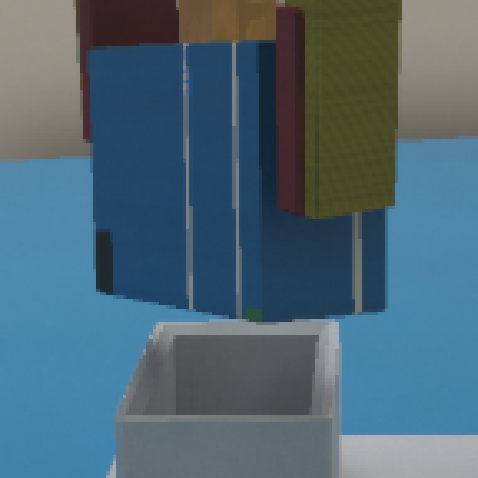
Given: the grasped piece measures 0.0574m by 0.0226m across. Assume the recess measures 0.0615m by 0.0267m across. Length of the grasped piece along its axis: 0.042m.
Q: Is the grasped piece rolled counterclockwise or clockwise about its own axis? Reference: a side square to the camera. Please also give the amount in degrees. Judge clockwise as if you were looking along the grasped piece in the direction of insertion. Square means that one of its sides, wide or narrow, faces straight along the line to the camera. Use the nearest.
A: 30 degrees counterclockwise

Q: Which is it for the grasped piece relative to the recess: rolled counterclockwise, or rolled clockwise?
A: Counterclockwise

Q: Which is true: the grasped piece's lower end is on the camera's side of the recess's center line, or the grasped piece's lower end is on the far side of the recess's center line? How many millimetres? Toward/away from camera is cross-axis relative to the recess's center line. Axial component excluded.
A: Hard to tell from this view: probably between 11.0 mm to the camera's side and 1.0 mm to the camera's side. I'd look again from closer, or from another side.

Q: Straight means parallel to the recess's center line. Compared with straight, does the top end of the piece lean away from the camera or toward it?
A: away

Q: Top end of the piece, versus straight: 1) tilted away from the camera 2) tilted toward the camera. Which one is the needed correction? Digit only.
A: 2

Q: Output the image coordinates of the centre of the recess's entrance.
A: (235, 364)

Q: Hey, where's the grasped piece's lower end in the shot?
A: (232, 302)

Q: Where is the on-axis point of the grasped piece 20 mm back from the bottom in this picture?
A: (230, 181)

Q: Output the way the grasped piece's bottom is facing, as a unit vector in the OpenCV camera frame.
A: [0.04, 0.98, 0.21]

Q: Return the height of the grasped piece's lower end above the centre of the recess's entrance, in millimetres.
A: 11.7

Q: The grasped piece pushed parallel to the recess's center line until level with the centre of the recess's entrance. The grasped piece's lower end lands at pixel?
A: (234, 370)
